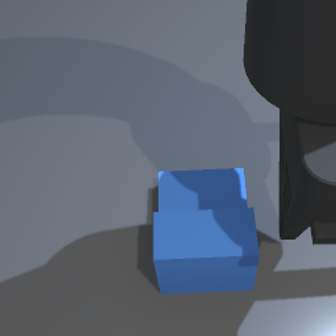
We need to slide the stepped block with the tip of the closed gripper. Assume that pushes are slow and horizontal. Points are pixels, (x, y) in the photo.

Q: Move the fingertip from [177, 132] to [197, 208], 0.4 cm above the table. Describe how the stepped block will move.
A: It slides along with almost no turn.
